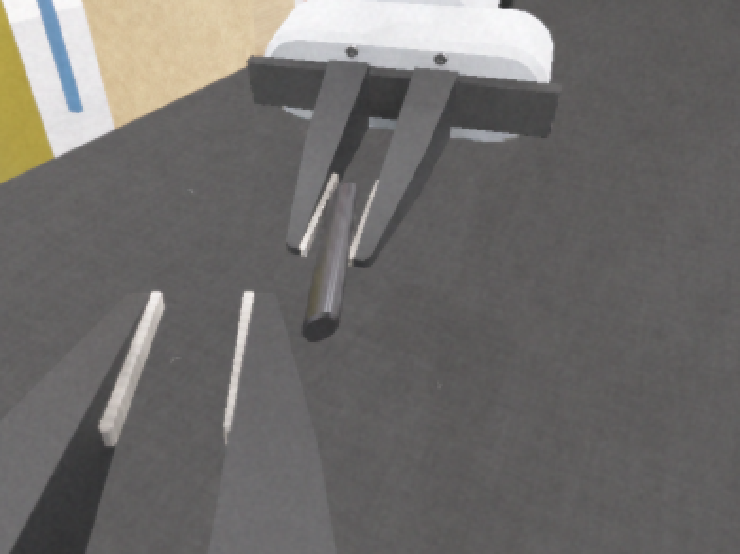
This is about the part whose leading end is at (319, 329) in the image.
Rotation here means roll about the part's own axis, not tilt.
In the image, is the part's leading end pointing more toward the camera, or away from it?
Toward

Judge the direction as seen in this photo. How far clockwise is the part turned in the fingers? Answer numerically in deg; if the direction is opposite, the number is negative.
29
